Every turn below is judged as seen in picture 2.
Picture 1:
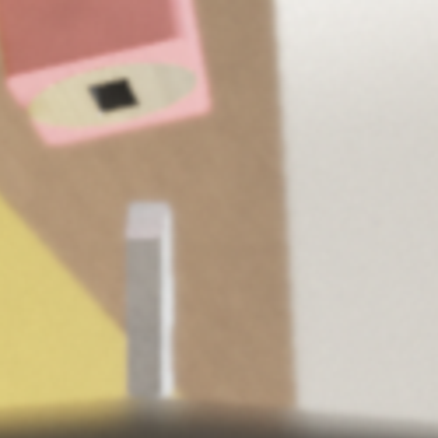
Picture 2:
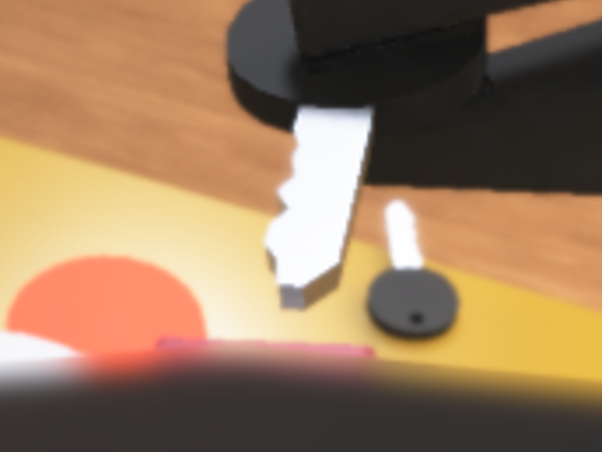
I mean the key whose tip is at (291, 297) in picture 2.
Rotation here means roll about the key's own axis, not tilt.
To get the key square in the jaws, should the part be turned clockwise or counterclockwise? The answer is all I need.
Counterclockwise
